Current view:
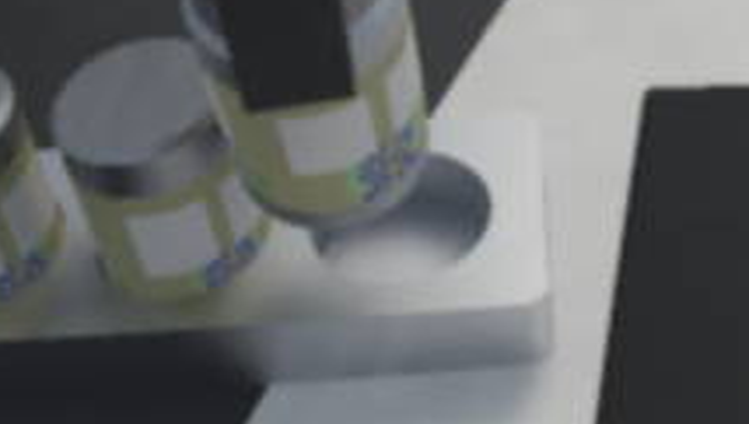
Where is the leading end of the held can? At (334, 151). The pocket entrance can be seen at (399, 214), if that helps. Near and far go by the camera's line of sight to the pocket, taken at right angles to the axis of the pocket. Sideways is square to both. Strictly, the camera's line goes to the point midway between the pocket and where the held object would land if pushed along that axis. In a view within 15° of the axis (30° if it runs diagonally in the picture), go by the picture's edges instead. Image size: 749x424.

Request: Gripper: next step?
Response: Tilt the held can's top 13° away from the camera, pivoting on its bottom. Move the held can 11 mm right and 7 mm away from the camera. Then guide it straight in.
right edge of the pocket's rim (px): (490, 194)
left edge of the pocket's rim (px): (308, 234)
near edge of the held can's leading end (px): (349, 224)
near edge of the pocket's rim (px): (415, 280)
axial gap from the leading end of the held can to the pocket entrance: 29 mm
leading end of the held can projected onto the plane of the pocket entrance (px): (356, 247)
